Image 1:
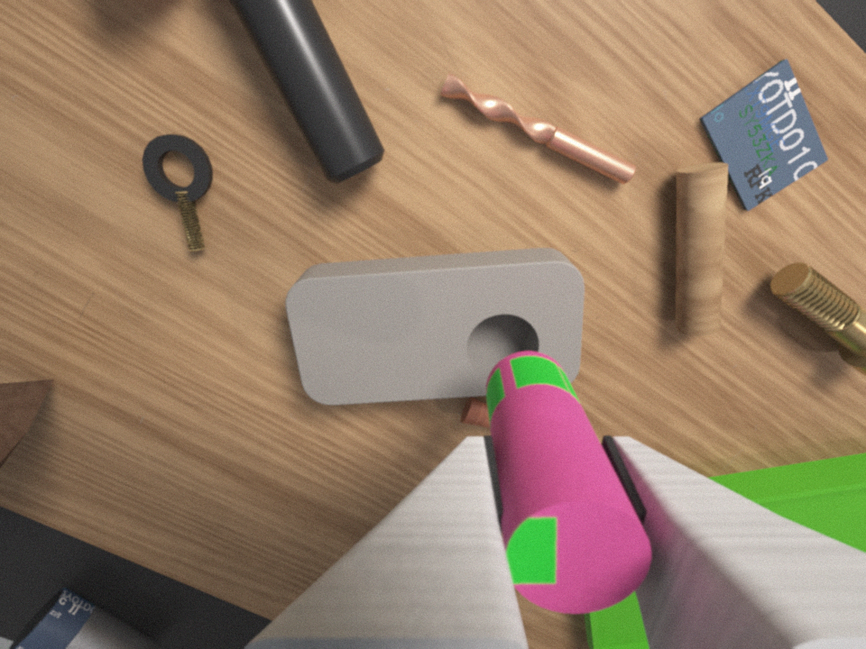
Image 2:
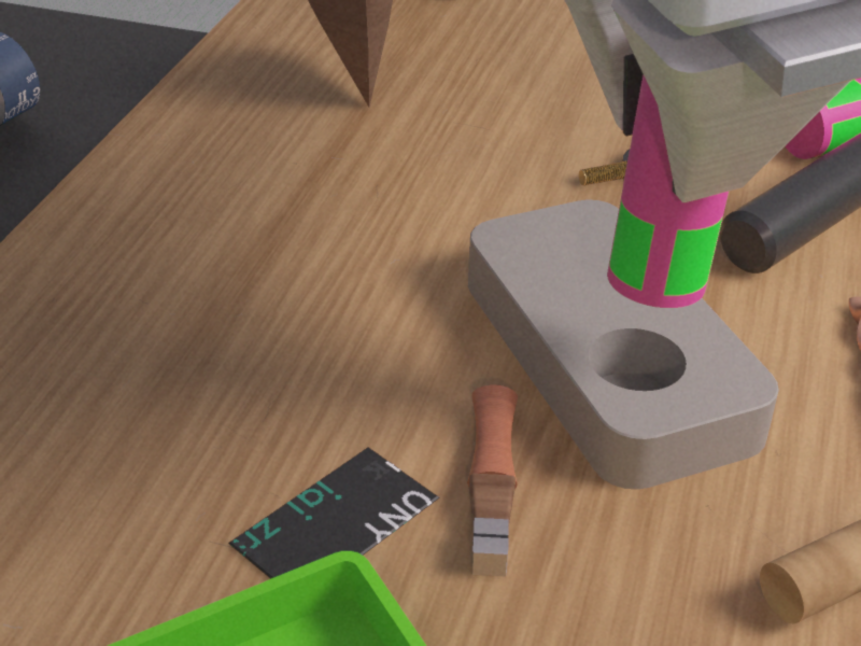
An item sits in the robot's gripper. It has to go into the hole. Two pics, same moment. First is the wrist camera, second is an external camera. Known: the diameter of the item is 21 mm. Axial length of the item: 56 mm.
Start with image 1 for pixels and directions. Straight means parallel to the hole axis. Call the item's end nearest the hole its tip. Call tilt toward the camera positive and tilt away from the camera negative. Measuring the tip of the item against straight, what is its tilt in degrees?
-5°
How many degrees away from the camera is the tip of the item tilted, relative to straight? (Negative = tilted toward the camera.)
5°
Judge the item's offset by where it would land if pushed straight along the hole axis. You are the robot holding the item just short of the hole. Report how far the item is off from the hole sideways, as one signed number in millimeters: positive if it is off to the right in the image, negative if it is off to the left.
+2.7 mm
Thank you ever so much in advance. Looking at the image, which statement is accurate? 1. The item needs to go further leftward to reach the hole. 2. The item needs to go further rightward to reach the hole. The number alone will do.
1
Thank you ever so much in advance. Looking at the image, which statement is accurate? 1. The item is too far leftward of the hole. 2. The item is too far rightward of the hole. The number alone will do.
2
